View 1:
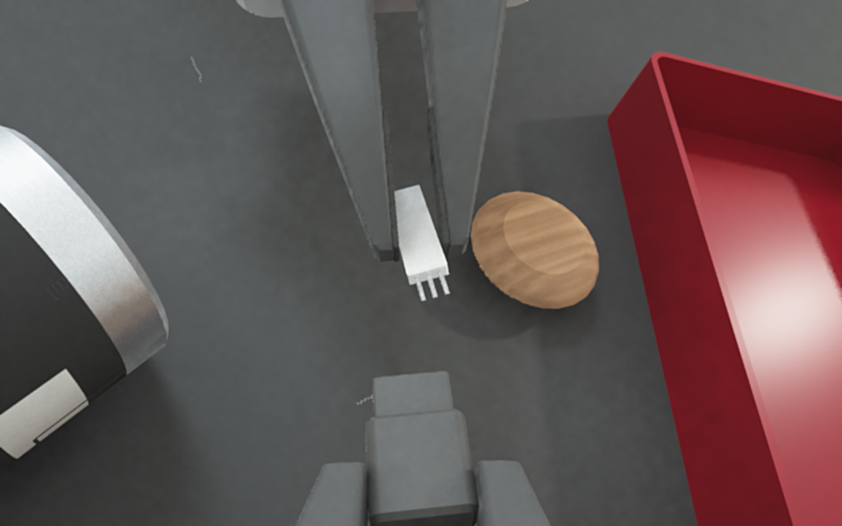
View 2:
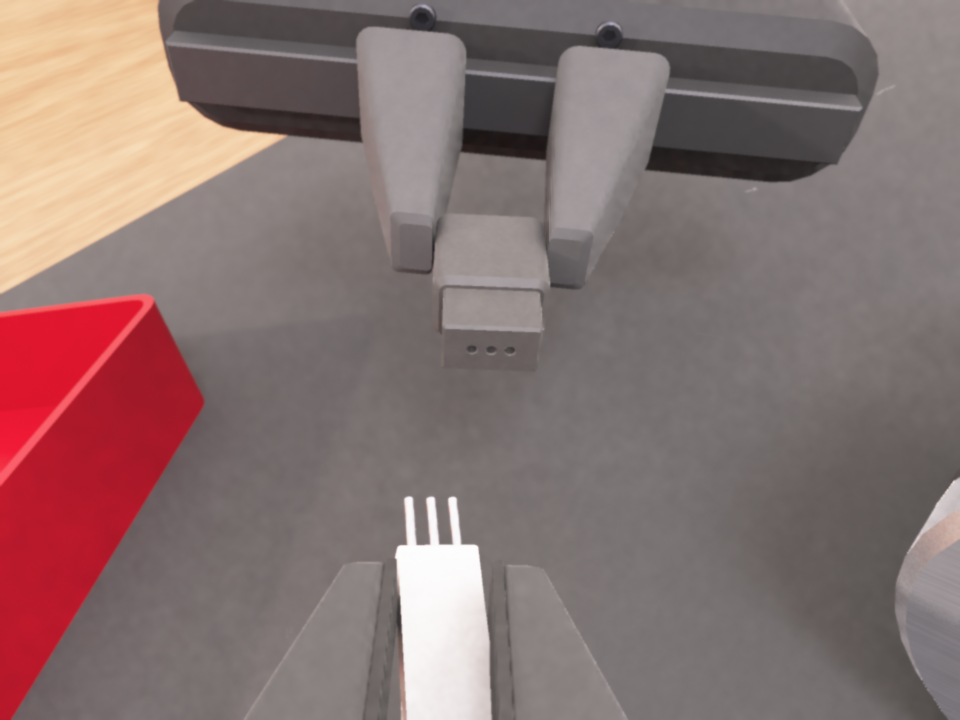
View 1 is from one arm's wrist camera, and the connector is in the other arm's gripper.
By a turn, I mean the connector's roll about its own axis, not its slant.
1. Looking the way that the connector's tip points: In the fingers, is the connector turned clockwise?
Yes

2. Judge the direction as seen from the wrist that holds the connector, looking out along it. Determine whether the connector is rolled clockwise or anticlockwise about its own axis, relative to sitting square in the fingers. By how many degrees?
Clockwise, 8.8°

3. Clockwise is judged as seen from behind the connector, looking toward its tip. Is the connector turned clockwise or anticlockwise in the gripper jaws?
Clockwise
